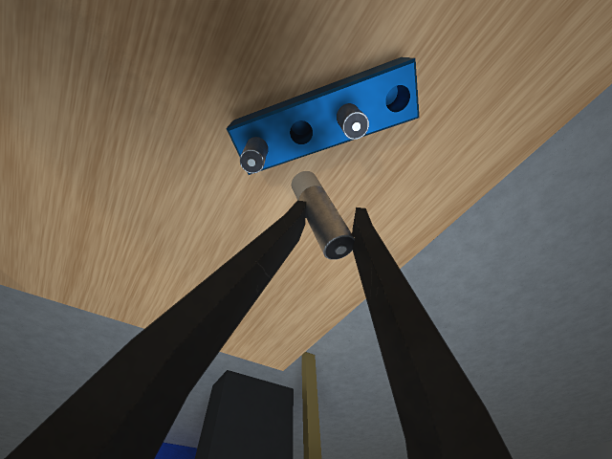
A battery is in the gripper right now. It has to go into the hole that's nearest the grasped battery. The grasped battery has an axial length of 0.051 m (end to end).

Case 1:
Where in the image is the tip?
(303, 182)
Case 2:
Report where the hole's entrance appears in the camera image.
(301, 132)
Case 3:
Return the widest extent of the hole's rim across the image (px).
24 px
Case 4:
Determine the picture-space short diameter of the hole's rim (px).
23 px
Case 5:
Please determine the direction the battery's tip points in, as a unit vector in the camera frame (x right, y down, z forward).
[-0.30, -0.68, 0.67]
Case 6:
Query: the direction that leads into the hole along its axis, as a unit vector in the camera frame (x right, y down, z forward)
[-0.03, -0.58, 0.81]
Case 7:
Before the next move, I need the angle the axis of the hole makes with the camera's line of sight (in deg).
13.8 degrees
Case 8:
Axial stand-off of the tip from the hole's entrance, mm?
Can't tell exactly when looking along the axis: roughly 31 to 50 mm. A side view would help.
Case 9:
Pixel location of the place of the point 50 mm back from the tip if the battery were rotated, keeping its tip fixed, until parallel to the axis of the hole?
(307, 236)
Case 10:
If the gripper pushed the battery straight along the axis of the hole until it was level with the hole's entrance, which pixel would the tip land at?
(302, 155)
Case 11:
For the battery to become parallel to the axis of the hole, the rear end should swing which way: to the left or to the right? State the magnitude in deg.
Left, 15.0 degrees
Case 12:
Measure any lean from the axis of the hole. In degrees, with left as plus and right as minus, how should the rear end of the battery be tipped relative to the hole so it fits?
+15.0°
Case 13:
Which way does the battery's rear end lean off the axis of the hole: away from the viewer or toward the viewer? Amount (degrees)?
Away, 10.7 degrees
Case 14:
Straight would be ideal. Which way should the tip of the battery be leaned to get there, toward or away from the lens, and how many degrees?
Away from the lens, 10.7°
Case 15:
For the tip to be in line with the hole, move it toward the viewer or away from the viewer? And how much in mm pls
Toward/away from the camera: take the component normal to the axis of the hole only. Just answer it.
Toward, 14.3 mm
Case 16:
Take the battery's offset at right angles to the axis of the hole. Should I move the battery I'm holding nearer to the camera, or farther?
I should move it nearer.
